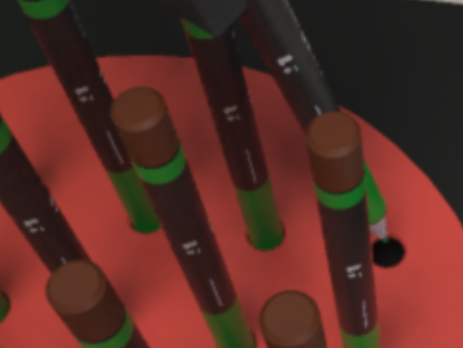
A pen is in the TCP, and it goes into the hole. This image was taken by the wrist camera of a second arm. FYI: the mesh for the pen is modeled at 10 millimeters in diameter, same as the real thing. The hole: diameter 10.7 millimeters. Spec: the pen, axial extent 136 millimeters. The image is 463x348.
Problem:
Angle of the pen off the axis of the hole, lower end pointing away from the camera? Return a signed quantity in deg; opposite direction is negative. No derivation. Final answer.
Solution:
0
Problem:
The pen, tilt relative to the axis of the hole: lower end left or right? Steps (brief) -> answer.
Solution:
Lower end at (385, 241)
50 mm back along its center line: (336, 148)
If it were straight, that would be at (379, 143)
The difference has a component of 42.8 px left
At about 4.14 px/mm, that's 42.8 / 4.14 = 10.3 mm
Its upper end leans asin(10.3 / 50) = 12° that way, so its lower end points right
Answer: Right
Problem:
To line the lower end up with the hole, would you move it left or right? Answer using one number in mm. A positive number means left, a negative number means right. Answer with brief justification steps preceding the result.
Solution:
Lower end at (385, 241), hole at (386, 250)
Gap along the axis ≈ 6.2 mm
Pushed straight in, it lands at (386, 251)
Its miss has a component of 0.5 px left
Scale that way ≈ 3.45 px/mm
Offset = 0.5 / 3.45 = 0.1 mm
Answer: -0.1
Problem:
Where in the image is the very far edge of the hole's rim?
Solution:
(385, 234)
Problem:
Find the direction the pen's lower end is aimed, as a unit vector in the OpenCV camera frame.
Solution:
[0.22, 0.45, 0.87]
